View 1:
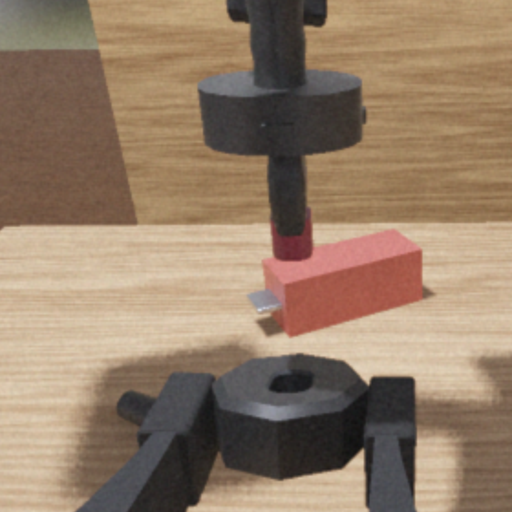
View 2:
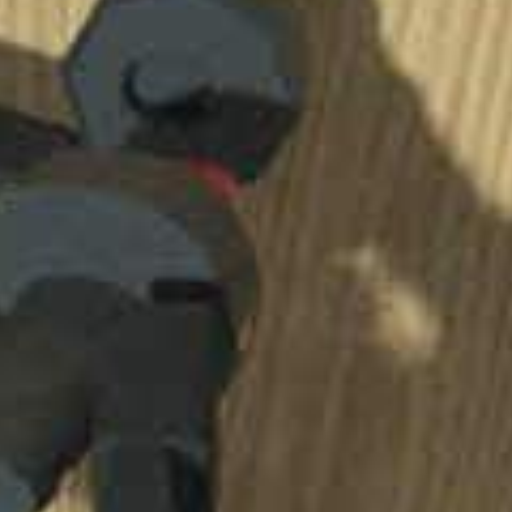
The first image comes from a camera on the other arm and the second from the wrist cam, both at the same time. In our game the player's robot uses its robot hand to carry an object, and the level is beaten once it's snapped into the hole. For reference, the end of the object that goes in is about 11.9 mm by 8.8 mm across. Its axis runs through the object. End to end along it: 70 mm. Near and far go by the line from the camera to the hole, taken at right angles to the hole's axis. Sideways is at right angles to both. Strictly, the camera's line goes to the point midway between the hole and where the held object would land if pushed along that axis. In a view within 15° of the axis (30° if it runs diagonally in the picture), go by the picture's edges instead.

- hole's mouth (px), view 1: [290, 380]
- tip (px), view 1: [293, 251]
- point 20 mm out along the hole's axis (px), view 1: [287, 295]
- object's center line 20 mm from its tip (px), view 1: [287, 162]
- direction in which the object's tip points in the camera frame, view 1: [0.00, 0.88, 0.47]
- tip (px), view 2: [194, 190]
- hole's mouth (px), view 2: [165, 94]
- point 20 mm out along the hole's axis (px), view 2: [139, 152]
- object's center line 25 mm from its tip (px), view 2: [126, 276]
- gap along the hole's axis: 27.6 mm
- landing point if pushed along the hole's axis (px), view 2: [224, 106]
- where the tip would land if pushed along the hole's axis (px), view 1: [297, 366]
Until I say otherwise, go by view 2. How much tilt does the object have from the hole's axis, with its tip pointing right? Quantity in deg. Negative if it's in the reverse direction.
10
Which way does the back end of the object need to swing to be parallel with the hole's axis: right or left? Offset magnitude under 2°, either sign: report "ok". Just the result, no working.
right
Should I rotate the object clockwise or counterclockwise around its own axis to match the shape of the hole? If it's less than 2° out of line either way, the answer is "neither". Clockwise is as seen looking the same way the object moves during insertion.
clockwise
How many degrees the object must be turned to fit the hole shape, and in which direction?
6° clockwise
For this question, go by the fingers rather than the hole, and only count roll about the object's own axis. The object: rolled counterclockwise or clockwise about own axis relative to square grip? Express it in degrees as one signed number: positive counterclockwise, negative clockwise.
-4
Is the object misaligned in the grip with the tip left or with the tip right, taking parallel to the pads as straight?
right
